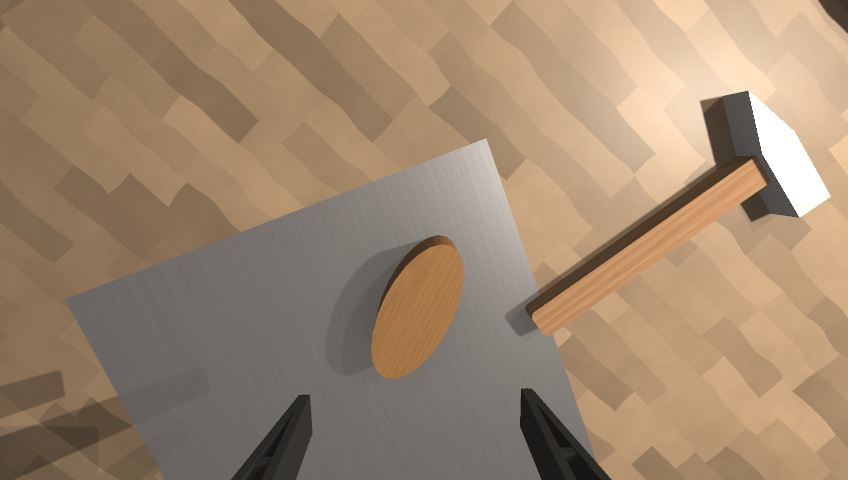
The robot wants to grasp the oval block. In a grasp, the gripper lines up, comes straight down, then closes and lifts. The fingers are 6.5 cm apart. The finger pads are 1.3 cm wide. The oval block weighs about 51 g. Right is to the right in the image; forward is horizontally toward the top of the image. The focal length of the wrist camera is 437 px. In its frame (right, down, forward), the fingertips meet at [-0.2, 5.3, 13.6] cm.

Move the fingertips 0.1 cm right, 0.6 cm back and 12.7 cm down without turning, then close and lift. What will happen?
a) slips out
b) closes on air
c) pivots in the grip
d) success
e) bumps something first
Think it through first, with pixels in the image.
Open fingertips: [360, 302] and [469, 300]
Their height above the table: 1.7 cm
Way in: clear.
The fingers overlap it by 1.4 cm from their tips.
Width at the pads: 4.7 cm
Once gripped, the pads press on it about 15° from head-on.
Weight: about 51 g
Center of mass: [416, 304], 0.2 cm horizontally from the middle of where it's gripped
The pads can hold that.
Answer: d

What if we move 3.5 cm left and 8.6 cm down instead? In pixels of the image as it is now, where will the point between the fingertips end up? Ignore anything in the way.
[344, 315]

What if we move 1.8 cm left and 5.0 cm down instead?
[371, 346]

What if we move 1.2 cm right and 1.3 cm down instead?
[450, 389]

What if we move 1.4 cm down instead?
[416, 389]

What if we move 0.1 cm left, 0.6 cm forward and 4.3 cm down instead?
[411, 336]

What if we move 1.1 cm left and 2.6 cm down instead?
[384, 372]

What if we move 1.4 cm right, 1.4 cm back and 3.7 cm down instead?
[449, 391]
